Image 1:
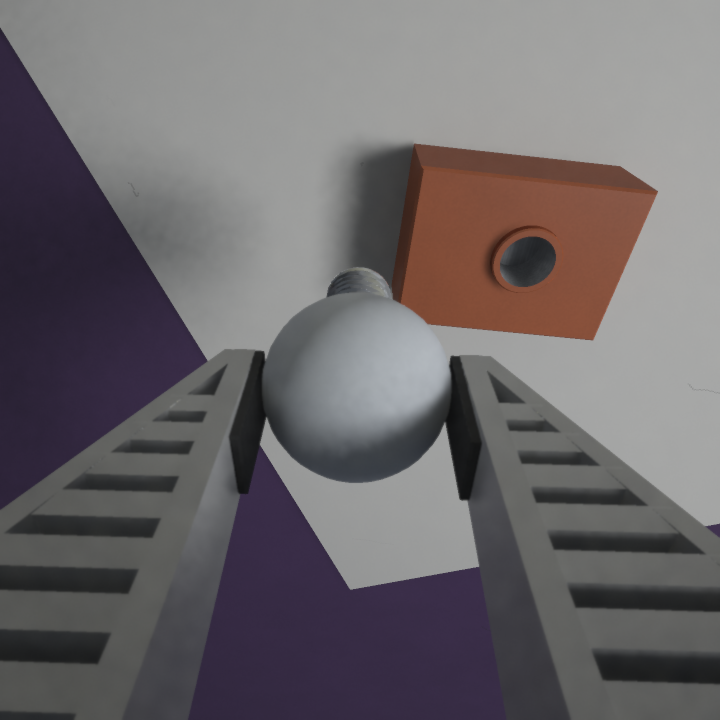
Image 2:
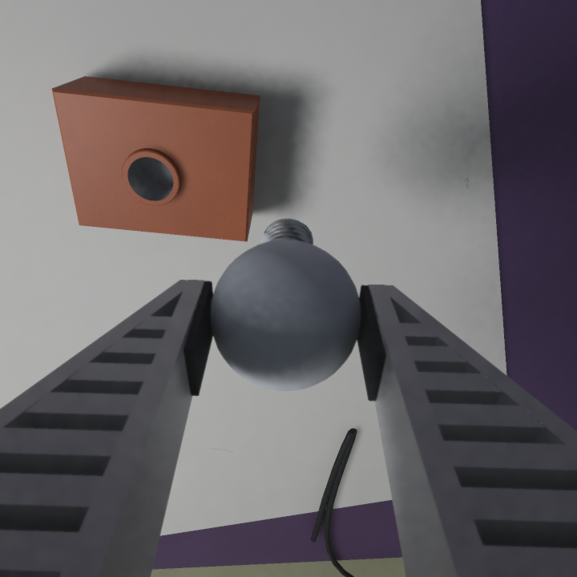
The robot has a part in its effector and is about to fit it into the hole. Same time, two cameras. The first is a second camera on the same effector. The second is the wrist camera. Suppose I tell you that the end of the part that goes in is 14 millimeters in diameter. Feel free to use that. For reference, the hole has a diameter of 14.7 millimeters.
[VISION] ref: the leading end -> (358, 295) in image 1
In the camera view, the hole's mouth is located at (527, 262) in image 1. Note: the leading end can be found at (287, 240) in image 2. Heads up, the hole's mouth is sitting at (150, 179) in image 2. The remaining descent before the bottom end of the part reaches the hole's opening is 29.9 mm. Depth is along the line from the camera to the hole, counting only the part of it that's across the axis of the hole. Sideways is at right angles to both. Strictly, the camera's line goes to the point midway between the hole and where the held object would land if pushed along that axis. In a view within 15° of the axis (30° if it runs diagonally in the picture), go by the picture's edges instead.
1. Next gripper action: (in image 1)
Move the part 39.7 mm right and 21.4 mm to the far side. Then push it straight in.
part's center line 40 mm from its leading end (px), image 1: (355, 419)
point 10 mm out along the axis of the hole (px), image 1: (537, 279)
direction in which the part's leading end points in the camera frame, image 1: [0.02, -0.57, 0.82]
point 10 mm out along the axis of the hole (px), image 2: (141, 191)
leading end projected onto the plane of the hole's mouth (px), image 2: (288, 197)
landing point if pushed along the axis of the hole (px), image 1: (360, 241)
